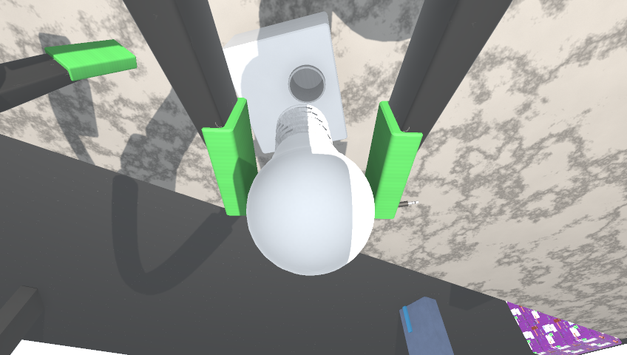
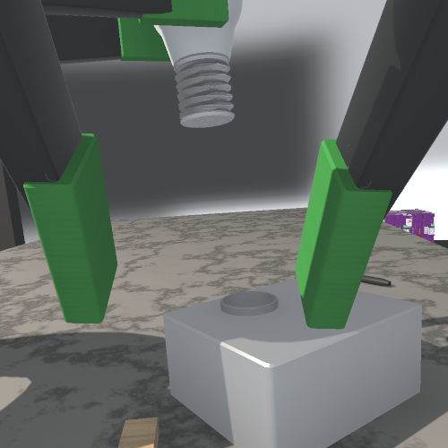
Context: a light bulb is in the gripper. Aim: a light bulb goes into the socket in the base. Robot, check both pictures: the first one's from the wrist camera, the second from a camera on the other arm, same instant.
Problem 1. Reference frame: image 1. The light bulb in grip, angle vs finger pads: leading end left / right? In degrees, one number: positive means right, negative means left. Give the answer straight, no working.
-6

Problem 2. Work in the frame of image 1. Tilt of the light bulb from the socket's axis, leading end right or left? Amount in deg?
Left, 6°

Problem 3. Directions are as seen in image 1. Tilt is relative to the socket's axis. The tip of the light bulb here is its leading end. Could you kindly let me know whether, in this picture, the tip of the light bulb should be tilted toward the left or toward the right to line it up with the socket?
The tip should be tilted toward the right.

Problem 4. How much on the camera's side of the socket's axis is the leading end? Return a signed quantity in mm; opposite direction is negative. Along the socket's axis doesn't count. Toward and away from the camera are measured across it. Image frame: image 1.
15.3
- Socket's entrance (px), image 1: (306, 85)
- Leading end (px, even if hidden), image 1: (301, 126)
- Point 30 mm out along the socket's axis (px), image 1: (305, 103)
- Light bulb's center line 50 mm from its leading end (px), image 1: (309, 200)
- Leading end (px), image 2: (207, 121)
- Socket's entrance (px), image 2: (248, 299)
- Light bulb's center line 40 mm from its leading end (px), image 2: (198, 31)
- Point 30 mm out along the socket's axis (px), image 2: (245, 241)
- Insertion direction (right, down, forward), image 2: [0.08, 0.98, 0.19]
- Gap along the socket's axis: 87.8 mm
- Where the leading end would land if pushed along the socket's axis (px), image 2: (221, 304)
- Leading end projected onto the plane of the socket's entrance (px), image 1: (306, 65)

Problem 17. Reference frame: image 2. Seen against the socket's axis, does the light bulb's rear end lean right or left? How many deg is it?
Left, 2°

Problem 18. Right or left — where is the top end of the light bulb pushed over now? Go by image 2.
It is pushed over to the left.
